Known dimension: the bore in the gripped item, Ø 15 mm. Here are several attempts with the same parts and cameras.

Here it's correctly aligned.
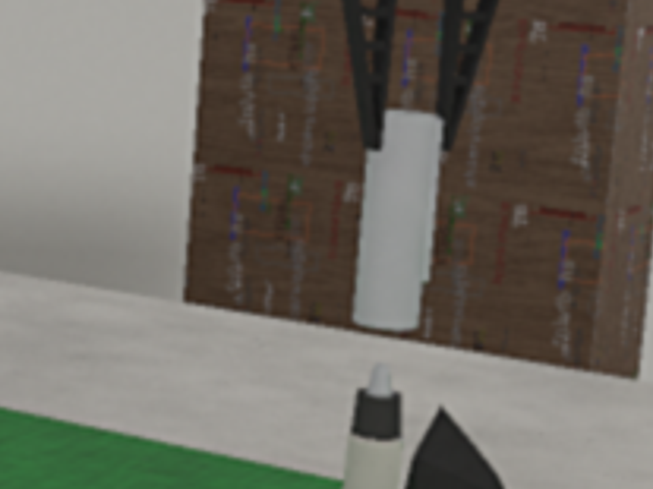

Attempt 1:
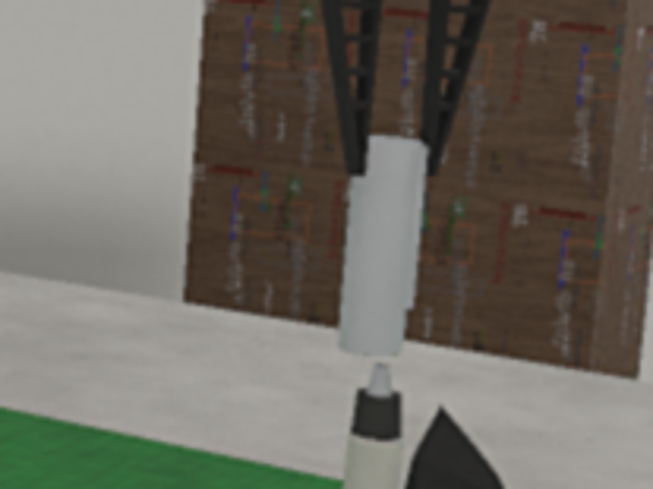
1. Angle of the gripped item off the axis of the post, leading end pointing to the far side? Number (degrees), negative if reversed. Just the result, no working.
0.0
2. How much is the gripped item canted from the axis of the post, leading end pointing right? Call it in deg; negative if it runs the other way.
0.0
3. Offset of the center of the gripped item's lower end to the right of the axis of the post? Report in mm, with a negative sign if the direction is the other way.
-3.5

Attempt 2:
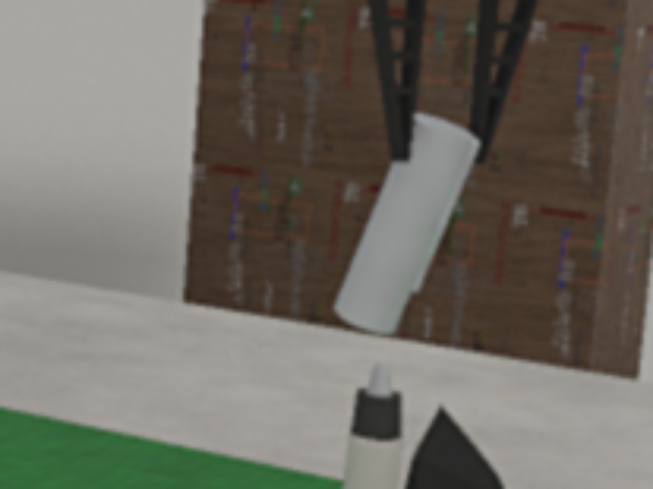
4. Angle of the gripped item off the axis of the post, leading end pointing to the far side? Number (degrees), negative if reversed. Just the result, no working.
6.6
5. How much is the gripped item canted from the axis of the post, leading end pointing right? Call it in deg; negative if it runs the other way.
-16.7
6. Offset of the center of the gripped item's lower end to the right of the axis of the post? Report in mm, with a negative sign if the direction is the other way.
-5.8

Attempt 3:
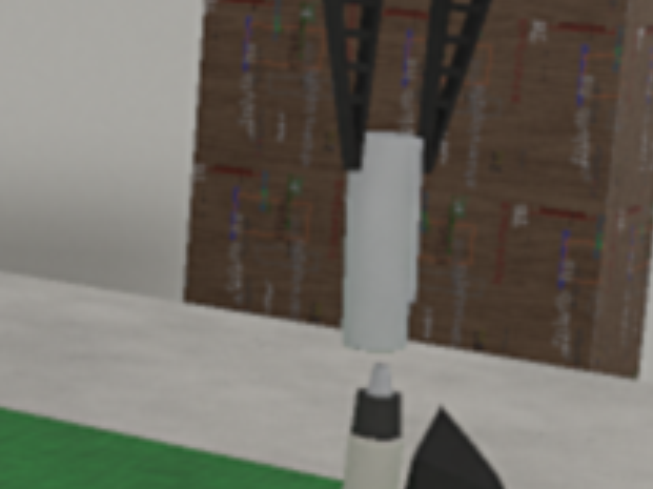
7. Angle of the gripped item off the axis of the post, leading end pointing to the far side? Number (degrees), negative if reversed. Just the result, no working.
-0.2
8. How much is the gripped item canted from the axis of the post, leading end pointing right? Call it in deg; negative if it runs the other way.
2.5
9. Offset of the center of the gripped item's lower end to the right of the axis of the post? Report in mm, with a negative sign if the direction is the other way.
-2.5

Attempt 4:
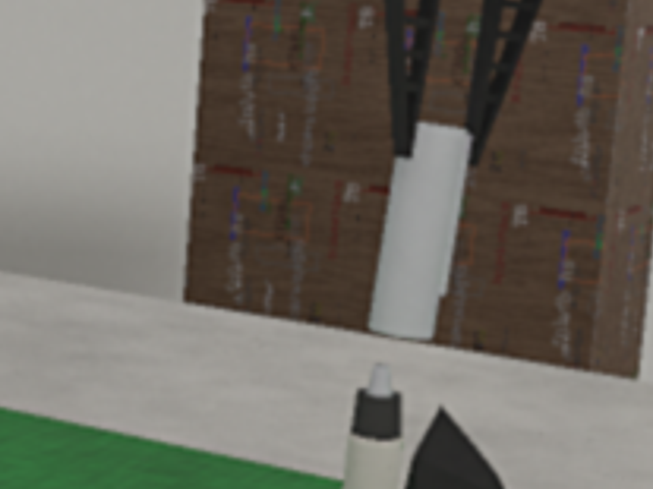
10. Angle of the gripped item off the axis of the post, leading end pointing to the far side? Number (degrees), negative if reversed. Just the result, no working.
-3.5
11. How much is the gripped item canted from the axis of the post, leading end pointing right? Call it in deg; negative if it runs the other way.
-4.2
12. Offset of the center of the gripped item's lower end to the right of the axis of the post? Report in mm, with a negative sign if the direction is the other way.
4.2

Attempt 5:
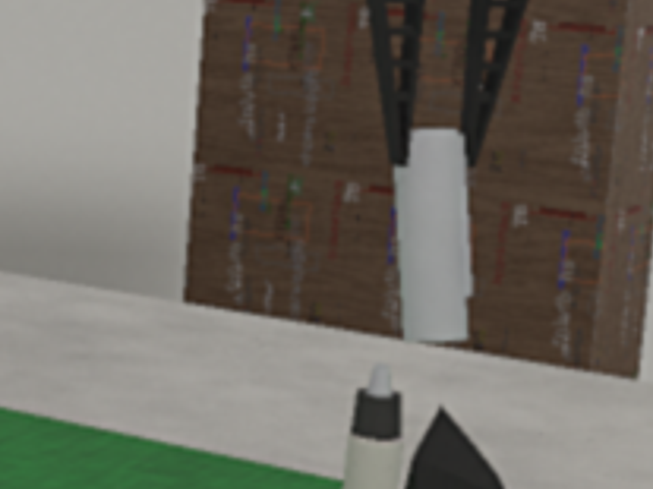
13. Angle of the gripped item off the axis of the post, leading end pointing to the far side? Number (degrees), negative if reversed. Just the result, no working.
-8.3
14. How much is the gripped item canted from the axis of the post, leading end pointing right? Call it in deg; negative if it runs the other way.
8.1
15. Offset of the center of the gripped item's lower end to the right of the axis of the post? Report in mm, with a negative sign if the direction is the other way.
13.8
